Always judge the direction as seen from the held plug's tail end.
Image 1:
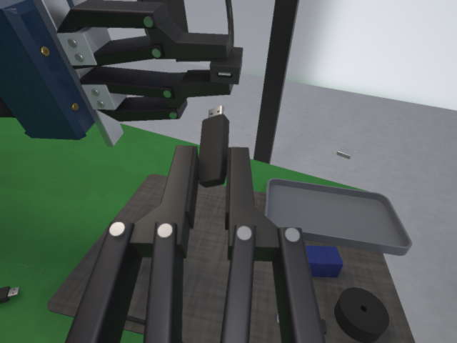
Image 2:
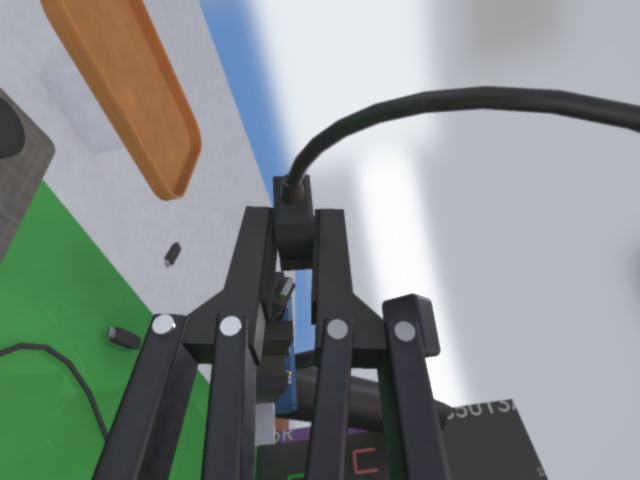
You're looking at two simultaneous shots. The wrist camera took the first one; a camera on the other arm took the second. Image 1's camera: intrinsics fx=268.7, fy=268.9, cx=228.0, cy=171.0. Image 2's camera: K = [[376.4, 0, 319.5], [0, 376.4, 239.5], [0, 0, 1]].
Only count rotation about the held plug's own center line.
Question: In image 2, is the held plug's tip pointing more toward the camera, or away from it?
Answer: Toward
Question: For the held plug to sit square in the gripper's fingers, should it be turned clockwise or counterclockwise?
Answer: Clockwise
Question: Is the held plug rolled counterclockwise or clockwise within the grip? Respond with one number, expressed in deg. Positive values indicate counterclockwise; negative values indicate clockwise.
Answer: 28
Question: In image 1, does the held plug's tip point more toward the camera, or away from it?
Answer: Away
